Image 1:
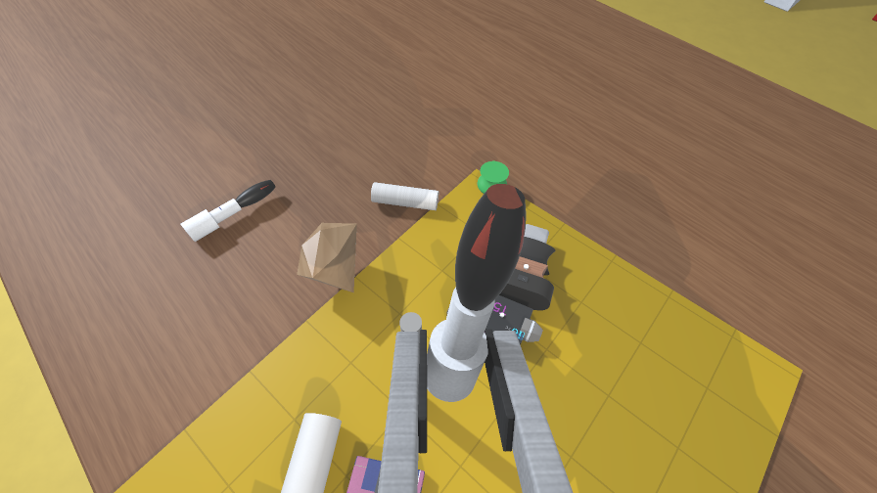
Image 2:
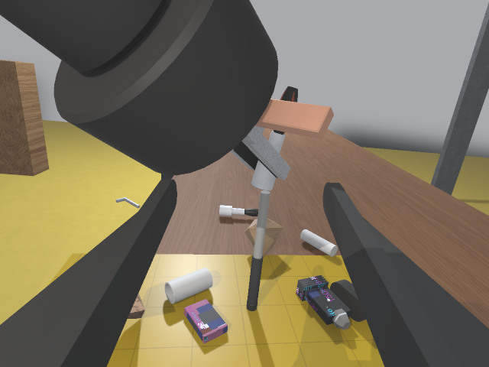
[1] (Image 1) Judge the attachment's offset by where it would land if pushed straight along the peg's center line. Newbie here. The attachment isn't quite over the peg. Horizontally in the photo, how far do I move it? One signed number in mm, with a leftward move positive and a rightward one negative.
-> +12 mm
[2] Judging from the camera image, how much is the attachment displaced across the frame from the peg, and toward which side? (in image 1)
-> 12 mm toward the right
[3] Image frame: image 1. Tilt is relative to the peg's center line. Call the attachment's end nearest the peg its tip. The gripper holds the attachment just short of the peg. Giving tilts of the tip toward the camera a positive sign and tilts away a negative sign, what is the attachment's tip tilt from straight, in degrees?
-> +9.9°
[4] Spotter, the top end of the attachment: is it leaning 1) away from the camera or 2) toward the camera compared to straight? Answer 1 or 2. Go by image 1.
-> 1
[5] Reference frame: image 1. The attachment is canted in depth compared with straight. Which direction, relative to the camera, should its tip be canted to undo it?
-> Away from the camera
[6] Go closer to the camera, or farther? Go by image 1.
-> Farther.
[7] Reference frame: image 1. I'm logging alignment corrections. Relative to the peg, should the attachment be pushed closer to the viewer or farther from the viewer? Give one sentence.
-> It should be pushed farther from the viewer.
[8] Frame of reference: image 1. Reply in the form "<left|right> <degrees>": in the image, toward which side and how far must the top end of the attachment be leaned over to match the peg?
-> left 6.1
